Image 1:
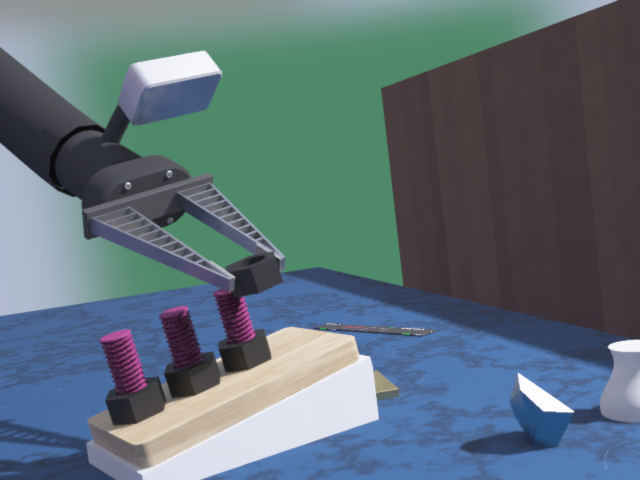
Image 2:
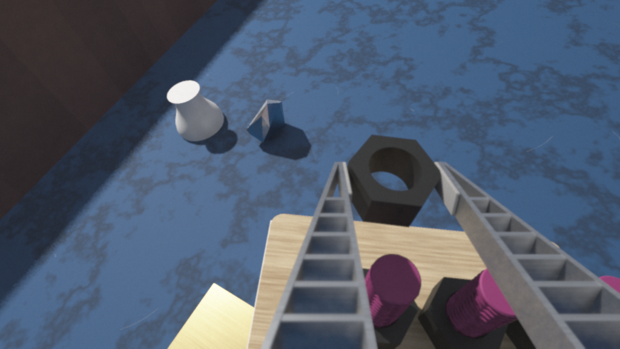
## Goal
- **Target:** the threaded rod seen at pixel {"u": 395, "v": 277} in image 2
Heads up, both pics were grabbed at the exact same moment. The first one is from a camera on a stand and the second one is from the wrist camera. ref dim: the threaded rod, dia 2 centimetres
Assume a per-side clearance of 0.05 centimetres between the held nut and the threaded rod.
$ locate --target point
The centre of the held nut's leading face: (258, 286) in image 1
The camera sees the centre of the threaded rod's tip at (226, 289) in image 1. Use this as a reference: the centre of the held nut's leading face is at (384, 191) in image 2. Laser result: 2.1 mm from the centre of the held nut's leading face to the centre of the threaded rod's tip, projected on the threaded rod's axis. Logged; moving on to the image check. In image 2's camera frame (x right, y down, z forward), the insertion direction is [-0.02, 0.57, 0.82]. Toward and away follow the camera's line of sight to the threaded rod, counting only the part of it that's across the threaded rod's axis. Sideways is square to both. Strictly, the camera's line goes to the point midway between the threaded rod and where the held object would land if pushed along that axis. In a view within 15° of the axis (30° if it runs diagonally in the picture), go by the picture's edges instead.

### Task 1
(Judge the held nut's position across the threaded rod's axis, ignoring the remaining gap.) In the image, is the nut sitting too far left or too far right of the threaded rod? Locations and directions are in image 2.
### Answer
Left
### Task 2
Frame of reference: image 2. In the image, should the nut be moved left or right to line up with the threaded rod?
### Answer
Right
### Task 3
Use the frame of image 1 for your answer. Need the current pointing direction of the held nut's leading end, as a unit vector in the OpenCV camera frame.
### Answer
[0.29, 0.93, 0.21]
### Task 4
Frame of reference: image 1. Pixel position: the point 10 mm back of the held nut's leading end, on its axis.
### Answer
(253, 271)
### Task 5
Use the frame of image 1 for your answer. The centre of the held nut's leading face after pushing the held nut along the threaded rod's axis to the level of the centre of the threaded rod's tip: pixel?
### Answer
(259, 289)
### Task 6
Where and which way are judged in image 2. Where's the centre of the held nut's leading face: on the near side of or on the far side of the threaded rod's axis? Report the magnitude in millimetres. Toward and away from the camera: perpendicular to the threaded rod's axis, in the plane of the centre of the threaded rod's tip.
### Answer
far side, 31.9 mm
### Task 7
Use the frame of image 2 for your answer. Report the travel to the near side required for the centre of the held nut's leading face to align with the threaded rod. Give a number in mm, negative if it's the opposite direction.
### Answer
31.9
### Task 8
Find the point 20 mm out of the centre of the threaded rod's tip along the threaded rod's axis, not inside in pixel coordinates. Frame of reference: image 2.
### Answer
(409, 256)
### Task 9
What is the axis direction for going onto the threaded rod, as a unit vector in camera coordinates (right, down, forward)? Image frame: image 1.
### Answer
[0.26, 0.95, 0.18]
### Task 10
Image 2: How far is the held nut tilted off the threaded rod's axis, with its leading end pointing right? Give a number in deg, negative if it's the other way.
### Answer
-2.1
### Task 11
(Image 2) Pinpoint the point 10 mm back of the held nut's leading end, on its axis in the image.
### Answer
(390, 178)
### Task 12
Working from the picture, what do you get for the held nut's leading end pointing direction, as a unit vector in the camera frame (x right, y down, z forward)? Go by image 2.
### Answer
[-0.07, 0.57, 0.82]
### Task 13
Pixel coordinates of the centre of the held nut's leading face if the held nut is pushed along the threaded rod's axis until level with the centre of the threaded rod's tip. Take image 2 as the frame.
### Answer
(383, 194)
